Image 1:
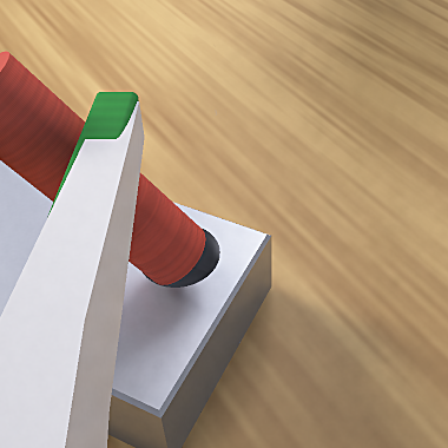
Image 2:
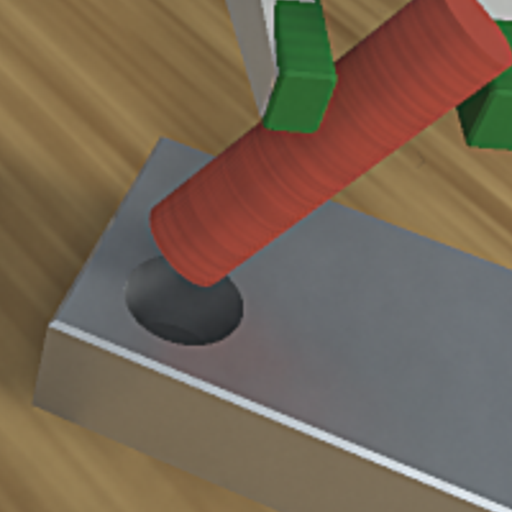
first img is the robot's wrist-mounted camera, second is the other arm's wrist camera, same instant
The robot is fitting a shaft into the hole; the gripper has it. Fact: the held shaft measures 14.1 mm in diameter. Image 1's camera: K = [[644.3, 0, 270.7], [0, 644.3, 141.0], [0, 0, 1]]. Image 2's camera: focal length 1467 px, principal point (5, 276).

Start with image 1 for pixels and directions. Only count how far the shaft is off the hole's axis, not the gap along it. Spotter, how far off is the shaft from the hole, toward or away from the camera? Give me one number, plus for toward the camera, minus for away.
+5.1 mm

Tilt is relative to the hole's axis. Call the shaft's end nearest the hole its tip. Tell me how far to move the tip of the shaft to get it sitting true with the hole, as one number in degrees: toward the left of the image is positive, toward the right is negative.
33°
